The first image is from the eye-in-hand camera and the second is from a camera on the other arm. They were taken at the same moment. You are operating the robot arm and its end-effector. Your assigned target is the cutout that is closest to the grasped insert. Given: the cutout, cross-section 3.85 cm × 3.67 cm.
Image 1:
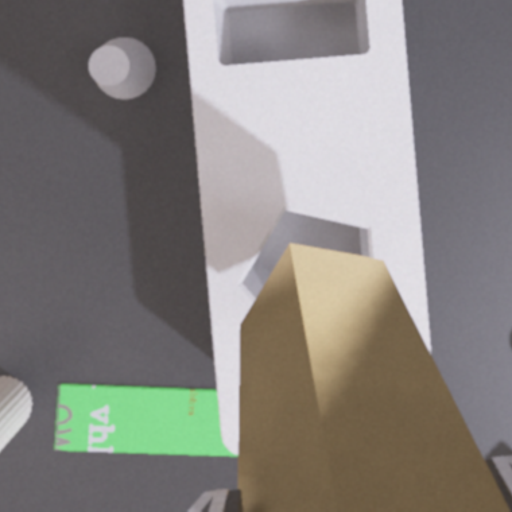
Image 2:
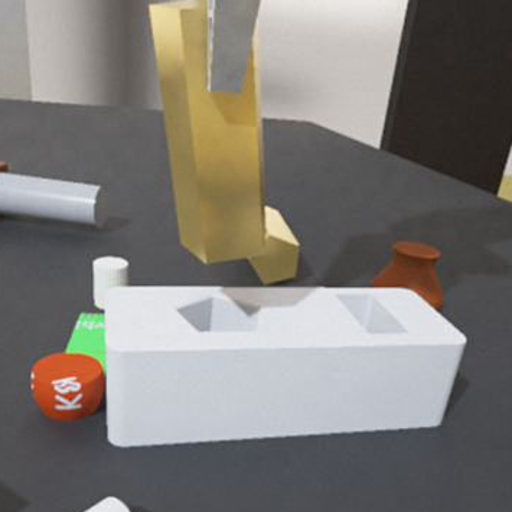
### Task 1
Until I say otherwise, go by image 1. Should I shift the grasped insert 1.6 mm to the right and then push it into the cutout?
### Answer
No. That move goes the wrong way. Tilt the grasped insert's rear end 5° to the left and 9° toward the top of the picture, pivoting on its tip. Move the grasped insert 1.6 mm to the left. Then slide it straight in.
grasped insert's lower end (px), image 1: [321, 313]
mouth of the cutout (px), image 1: [313, 276]
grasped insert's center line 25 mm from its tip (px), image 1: [335, 372]
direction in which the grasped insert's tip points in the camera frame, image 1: [-0.14, -0.17, 0.98]
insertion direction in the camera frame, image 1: [-0.05, -0.01, 1.00]
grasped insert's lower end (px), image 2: [227, 243]
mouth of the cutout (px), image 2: [221, 313]
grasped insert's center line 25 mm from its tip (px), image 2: [222, 183]
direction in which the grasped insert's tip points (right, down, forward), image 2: [0.04, 0.82, 0.57]
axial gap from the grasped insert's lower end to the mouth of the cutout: 32.4 mm
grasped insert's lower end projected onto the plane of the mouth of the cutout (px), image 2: [221, 315]
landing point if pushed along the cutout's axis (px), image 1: [319, 277]
